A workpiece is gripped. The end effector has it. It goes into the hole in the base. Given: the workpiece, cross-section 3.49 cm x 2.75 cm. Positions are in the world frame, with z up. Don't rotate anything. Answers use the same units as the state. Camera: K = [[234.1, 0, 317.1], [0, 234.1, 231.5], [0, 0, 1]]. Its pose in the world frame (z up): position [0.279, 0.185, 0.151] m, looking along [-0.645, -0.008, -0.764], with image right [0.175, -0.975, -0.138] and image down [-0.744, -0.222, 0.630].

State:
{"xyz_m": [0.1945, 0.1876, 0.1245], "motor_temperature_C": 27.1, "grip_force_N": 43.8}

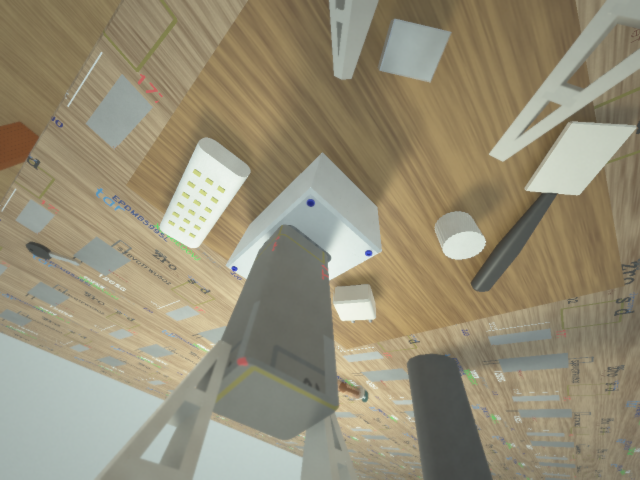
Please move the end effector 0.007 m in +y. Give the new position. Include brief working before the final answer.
Now at [0.1945, 0.1876, 0.1245]
Move by [0.0000, 0.0070, 0.0000]
x: 0.1945 + 0.0000 = 0.1945
y: 0.1876 + 0.0070 = 0.1946
z: 0.1245 + 0.0000 = 0.1245
Answer: [0.1945, 0.1946, 0.1245]
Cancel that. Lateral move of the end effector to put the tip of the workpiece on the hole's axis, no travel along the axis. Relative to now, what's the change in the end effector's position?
[-0.0030, -0.0016, 0.0000]
